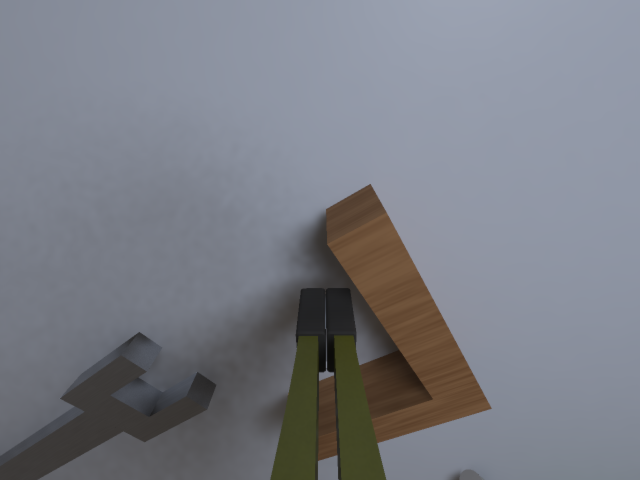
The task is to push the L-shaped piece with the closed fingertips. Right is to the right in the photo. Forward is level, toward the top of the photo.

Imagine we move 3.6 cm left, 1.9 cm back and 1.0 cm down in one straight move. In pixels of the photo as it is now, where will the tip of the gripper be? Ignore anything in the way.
(247, 322)

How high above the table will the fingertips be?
0.5 cm

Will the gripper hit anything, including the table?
No.

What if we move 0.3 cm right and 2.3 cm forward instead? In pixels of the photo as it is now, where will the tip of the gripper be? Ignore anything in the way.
(335, 257)
